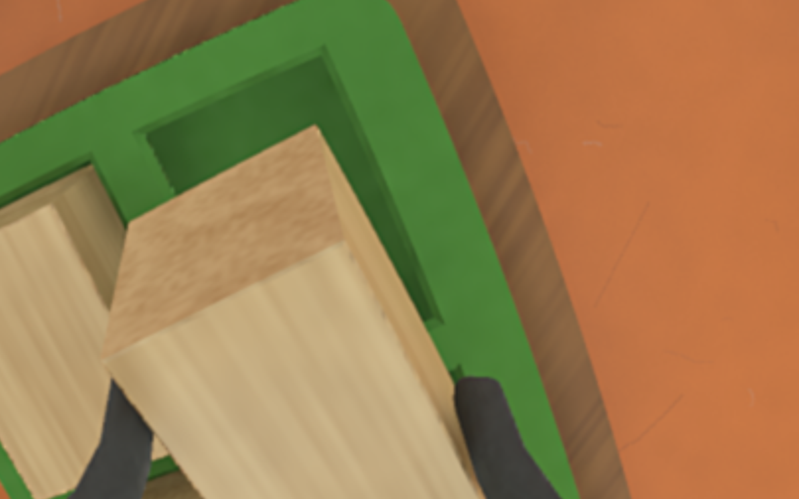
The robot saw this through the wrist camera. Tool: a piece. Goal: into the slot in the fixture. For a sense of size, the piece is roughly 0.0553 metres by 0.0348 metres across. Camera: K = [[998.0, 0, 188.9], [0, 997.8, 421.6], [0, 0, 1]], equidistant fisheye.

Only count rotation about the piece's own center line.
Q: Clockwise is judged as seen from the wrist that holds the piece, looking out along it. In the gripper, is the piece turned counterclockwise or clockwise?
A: counterclockwise

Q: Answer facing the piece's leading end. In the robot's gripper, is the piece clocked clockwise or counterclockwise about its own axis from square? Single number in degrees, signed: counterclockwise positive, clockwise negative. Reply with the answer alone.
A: -31
